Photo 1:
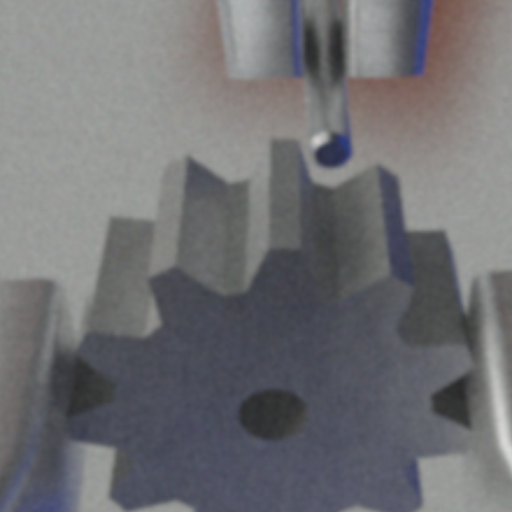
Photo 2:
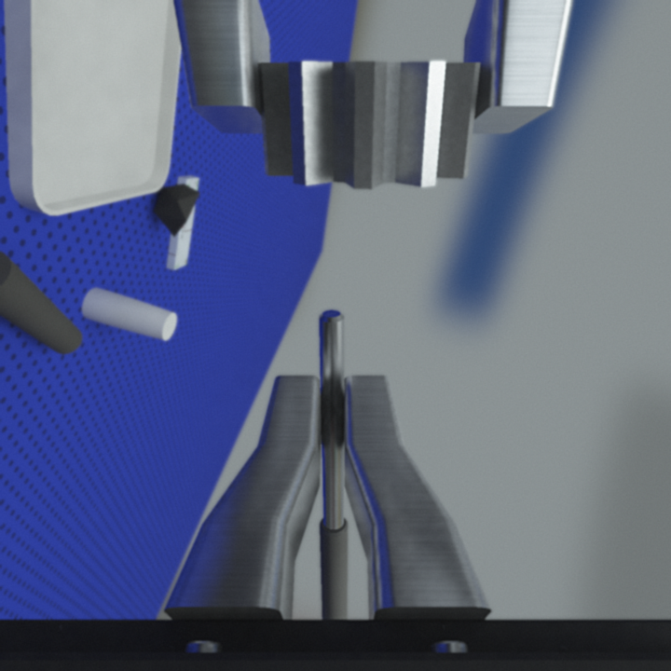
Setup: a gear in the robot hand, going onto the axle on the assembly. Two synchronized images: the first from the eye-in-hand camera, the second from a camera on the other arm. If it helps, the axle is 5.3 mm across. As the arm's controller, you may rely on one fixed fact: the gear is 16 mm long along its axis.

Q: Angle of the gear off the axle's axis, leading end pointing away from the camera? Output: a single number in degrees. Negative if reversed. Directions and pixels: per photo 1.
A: 0
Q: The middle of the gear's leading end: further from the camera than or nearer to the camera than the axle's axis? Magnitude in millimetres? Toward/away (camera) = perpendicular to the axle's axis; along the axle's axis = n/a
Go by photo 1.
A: 2.9 mm nearer
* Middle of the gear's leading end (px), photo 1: (273, 294)
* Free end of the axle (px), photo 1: (330, 154)
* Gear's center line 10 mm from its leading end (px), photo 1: (273, 367)
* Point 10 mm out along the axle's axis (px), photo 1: (333, 204)
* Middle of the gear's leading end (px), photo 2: (366, 168)
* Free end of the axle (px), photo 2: (331, 313)
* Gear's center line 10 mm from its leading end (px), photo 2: (367, 104)
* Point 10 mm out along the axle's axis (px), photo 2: (331, 266)
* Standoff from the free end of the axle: 28.6 mm
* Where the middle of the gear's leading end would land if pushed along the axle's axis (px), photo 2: (363, 319)
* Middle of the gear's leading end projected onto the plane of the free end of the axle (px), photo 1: (275, 134)
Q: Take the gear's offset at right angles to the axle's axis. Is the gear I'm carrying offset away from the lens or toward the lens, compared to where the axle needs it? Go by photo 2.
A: It's offset toward the lens.
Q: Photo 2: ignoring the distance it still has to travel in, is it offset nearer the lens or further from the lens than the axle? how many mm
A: nearer the lens, 2.7 mm
